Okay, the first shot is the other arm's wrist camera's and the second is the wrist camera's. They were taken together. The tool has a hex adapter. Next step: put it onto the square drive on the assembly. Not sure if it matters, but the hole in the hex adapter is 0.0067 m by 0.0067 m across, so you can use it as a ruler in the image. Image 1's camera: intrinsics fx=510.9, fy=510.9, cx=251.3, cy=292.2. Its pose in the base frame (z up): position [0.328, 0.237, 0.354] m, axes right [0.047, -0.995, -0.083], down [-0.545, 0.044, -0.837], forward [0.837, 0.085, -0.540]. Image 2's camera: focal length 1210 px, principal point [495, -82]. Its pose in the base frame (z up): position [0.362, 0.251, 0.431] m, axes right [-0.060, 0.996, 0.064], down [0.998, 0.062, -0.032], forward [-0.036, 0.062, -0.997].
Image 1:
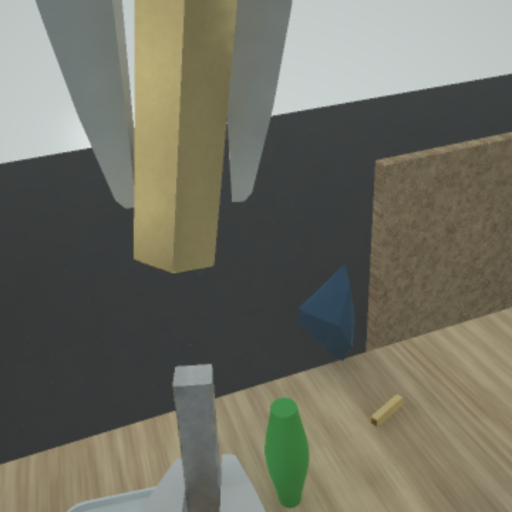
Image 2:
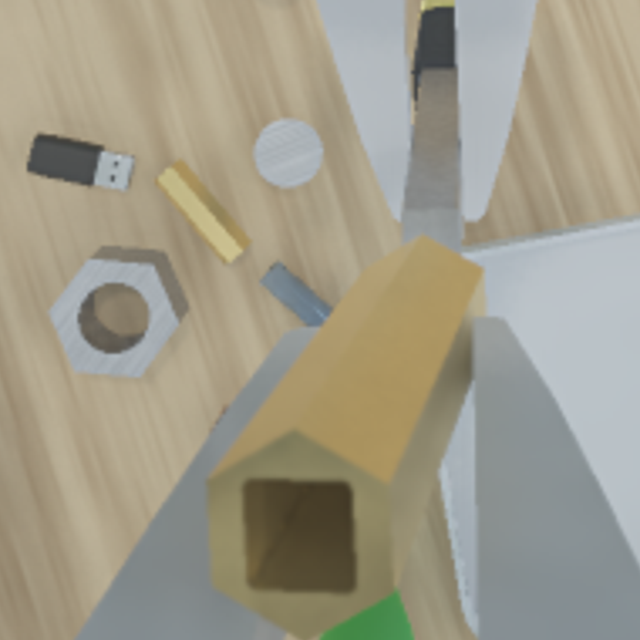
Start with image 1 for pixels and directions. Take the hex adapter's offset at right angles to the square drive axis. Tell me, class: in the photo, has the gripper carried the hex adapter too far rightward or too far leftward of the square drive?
It has carried it too far leftward.
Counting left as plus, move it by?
-0.7 mm
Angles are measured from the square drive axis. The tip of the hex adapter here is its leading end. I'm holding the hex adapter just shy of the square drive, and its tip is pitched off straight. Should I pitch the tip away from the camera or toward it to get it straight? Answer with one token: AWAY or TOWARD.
TOWARD
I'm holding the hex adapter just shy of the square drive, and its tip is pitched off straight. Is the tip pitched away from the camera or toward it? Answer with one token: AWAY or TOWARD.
AWAY
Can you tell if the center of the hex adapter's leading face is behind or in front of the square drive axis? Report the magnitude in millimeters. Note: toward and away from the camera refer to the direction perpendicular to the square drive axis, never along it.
3.3 mm in front
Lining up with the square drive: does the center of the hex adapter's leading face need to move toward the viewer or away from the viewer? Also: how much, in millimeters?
3.3 mm away
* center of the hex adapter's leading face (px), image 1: [175, 254]
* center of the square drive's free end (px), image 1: [192, 375]
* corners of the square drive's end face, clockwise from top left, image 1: [175, 366], [212, 364], [211, 383], [172, 386]
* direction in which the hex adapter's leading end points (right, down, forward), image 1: [-0.11, 0.87, 0.48]
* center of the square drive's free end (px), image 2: [431, 237]
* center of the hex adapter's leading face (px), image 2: [426, 302]
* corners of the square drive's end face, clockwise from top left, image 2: [400, 211], [459, 207], [462, 262], [404, 266]
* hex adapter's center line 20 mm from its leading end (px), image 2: [375, 396]
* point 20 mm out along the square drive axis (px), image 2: [425, 325]
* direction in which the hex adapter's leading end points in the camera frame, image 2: [0.13, -0.03, 0.99]
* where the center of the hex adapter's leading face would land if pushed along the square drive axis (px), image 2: [433, 207]
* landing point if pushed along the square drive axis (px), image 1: [189, 386]
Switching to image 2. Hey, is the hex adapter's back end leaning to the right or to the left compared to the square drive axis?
left
